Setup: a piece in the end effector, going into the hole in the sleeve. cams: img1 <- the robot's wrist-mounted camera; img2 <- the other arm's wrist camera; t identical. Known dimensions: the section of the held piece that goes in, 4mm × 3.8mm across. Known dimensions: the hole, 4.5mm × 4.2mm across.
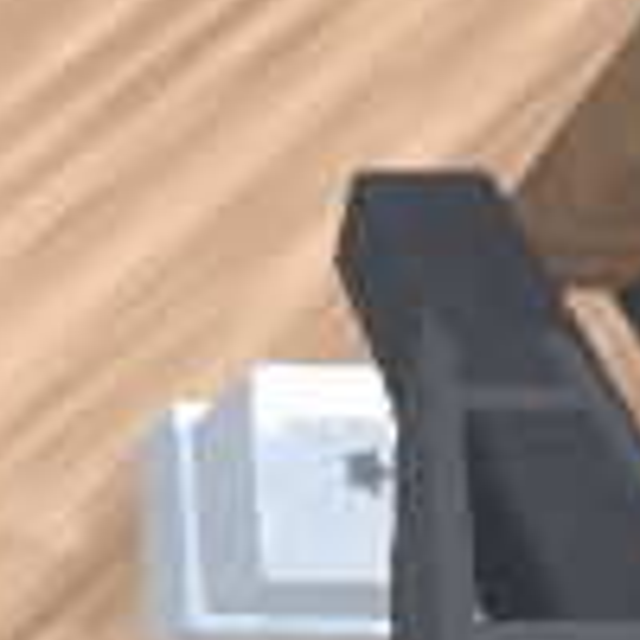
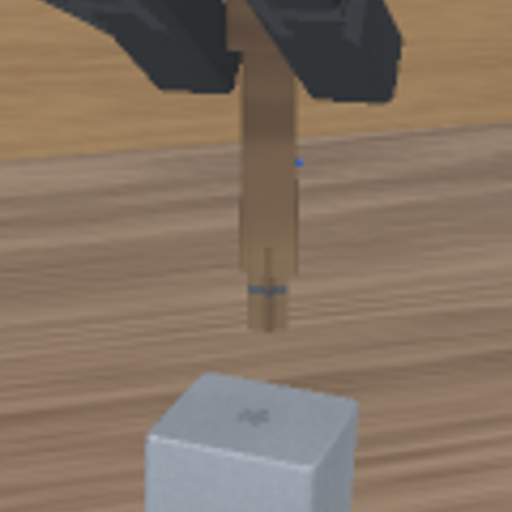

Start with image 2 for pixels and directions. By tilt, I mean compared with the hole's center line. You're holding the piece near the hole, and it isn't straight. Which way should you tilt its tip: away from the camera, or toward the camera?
away

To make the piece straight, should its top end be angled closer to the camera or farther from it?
It should be angled closer to the camera.

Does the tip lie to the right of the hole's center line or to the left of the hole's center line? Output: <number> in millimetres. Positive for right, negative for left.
+0.8

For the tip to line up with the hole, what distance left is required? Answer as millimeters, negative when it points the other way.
+0.8

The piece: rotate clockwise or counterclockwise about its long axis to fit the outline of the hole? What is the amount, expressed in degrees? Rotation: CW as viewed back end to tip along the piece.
Hard to tell from this view: somewhere between 7 degrees clockwise and 22 degrees counterclockwise. A closer look or another angle would help.

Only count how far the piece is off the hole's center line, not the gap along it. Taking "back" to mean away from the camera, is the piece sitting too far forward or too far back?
too far back

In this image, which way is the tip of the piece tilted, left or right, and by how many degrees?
Right, 3 degrees

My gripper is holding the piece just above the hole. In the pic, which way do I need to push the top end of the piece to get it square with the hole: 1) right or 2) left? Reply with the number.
1
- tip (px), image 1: [407, 405]
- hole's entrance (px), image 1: [367, 471]
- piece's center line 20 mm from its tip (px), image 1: [510, 300]
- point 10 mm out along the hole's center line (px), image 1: [419, 437]
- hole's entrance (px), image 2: [254, 416]
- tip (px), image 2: [268, 327]
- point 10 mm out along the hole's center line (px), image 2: [260, 324]
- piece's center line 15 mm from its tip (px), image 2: [268, 181]
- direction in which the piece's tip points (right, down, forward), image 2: [0.01, 0.96, 0.28]
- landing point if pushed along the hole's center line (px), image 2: [263, 405]
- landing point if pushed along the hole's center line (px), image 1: [363, 436]

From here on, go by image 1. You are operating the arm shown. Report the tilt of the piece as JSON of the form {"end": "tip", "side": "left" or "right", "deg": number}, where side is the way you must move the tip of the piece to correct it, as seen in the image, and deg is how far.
{"end": "tip", "side": "left", "deg": 4}

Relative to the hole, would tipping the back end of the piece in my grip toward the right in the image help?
Yes

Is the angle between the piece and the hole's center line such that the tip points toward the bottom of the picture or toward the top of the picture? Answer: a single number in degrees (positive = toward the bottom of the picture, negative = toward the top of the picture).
+3

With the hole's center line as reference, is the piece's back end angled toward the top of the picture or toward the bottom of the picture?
up
